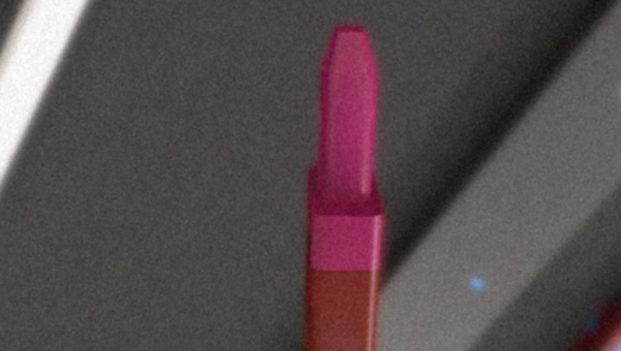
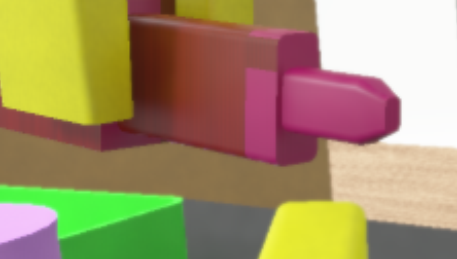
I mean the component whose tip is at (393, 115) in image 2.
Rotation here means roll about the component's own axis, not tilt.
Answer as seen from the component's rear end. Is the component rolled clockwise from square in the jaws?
No
